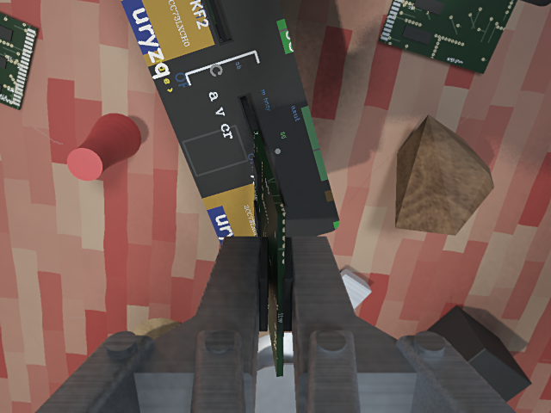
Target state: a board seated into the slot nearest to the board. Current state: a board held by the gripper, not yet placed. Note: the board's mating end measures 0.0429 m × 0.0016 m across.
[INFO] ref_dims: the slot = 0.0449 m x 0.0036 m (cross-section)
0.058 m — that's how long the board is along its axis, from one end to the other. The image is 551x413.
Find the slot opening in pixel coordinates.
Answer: [264, 155]

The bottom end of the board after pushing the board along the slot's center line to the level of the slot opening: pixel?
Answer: [257, 171]

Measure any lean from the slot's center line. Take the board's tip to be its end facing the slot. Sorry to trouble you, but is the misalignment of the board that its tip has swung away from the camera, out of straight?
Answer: No

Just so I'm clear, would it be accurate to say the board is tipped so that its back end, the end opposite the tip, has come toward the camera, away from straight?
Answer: No

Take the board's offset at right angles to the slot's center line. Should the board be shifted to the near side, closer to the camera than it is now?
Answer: Yes

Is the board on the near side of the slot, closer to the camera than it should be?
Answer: No

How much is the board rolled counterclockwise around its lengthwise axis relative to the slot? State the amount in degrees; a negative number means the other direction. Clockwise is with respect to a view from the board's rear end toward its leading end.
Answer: -17.1

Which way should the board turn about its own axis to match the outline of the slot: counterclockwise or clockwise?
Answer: counterclockwise

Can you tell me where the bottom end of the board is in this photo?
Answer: [256, 192]

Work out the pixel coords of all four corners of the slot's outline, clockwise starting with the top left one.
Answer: [239, 97], [249, 94], [285, 206], [277, 209]

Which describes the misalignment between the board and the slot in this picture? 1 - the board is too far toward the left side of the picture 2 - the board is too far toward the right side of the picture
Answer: 1

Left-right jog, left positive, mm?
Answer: -2 mm

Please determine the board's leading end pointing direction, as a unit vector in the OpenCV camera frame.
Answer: [-0.13, -0.44, 0.89]

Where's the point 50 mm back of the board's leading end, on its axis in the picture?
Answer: [275, 281]

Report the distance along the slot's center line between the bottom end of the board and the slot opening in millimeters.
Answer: 21 mm

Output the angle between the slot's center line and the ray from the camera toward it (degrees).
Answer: 17.4°

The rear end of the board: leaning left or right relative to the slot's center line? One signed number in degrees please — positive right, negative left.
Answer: 5.7

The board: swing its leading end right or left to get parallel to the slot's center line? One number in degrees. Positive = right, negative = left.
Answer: 5.7
